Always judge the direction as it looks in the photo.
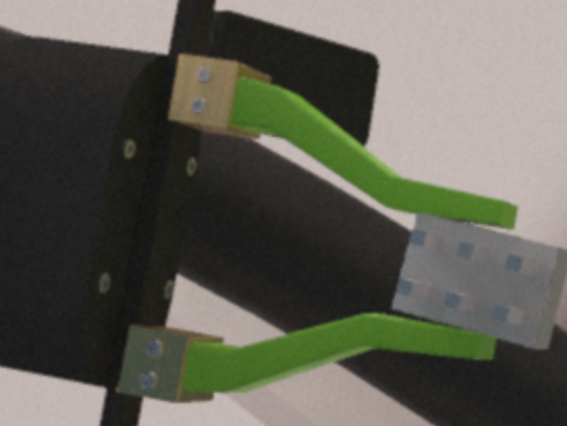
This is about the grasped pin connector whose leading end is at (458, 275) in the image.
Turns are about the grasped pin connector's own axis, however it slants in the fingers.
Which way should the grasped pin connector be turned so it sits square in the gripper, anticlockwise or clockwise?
anticlockwise

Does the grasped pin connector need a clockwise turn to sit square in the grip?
no
